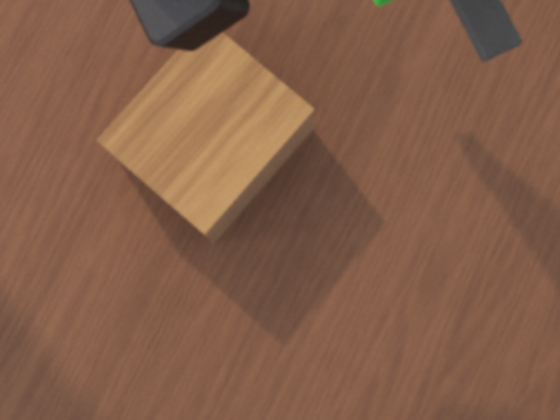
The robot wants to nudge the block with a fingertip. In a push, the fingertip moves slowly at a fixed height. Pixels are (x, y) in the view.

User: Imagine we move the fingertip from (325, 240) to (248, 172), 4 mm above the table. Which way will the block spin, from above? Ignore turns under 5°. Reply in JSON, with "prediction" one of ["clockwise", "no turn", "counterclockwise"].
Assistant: {"prediction": "no turn"}
